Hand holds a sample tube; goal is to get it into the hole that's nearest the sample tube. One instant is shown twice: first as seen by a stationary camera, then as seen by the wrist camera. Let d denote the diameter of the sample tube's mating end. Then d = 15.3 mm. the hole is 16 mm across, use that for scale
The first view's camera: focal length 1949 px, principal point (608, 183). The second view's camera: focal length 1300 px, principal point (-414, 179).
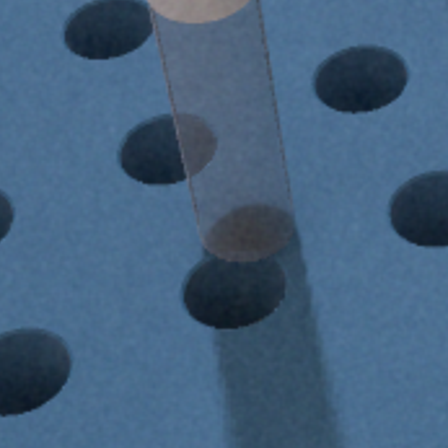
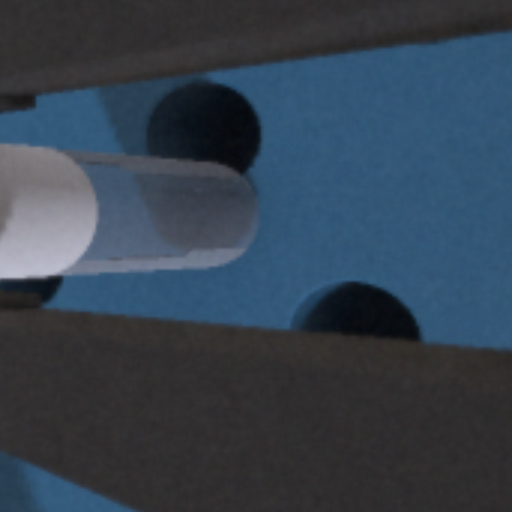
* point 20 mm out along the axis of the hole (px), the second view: (151, 130)
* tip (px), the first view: (247, 229)
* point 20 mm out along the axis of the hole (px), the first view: (209, 199)
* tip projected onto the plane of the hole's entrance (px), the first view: (248, 231)
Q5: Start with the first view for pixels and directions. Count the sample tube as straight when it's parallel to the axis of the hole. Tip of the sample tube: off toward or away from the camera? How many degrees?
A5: Away, 3°
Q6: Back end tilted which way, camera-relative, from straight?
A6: Toward the camera.
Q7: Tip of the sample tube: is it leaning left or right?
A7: Left.
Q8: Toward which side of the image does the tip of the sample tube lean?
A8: Left
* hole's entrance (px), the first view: (234, 287)
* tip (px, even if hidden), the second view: (206, 214)
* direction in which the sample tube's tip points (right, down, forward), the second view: [0.72, 0.03, 0.69]
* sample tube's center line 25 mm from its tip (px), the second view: (132, 213)
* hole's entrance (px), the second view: (200, 135)
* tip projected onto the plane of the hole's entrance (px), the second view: (207, 214)
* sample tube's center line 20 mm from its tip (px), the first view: (231, 142)
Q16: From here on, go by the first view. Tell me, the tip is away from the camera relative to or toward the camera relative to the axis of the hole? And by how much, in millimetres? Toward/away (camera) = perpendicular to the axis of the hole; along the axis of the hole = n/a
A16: 10.8 mm away
